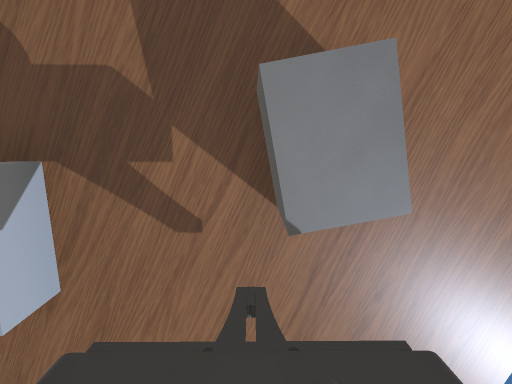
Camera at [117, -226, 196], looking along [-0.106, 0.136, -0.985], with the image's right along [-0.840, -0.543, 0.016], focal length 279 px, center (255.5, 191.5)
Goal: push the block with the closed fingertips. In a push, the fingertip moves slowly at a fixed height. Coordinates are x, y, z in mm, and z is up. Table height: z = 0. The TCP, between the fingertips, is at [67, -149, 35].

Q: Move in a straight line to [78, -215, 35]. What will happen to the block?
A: It slides along with almost no turn.
